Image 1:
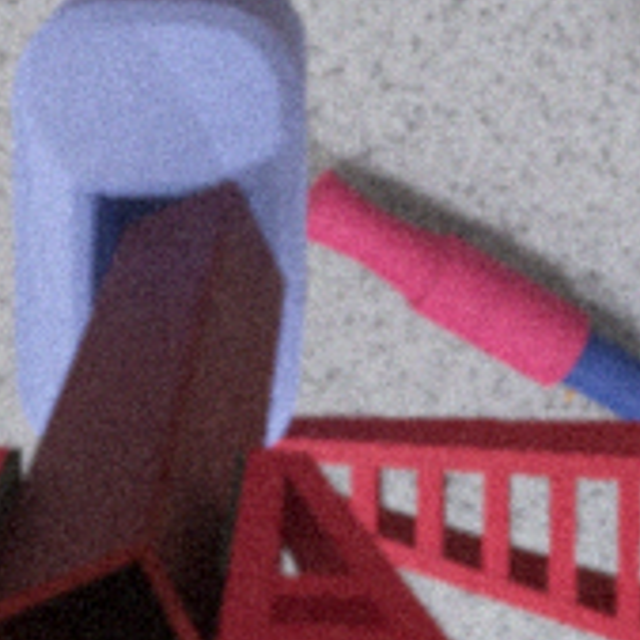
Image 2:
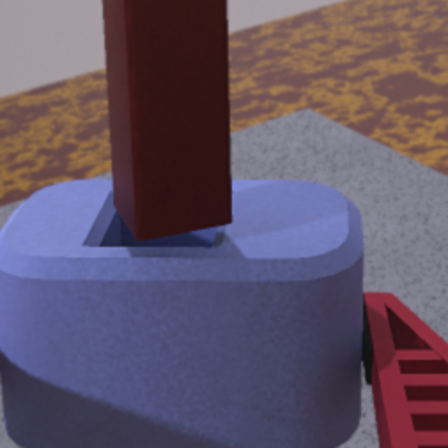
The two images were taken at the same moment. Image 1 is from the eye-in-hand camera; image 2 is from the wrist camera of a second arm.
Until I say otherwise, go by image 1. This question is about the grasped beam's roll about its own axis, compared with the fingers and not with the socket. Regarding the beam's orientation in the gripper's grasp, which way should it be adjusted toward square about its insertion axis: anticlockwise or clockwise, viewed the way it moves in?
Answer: Clockwise
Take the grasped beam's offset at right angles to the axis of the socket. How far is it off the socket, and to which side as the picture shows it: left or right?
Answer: 3 mm to the right
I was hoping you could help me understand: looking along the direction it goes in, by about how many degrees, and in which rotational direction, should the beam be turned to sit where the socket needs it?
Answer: 26° clockwise
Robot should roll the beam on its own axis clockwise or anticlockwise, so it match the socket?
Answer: clockwise
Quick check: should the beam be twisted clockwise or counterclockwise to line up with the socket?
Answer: clockwise
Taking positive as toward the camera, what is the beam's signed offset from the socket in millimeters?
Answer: +3 mm
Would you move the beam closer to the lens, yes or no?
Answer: No
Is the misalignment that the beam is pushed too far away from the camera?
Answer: No
